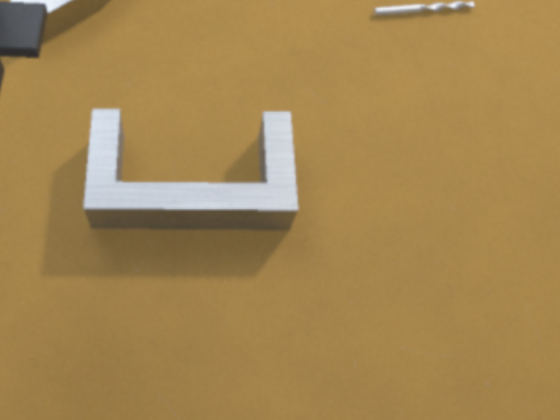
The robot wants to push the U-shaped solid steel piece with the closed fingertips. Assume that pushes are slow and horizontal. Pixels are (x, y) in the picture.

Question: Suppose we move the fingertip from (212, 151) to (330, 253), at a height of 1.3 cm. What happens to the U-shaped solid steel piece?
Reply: It slides, and turns clockwise by about 25° (seen from above).
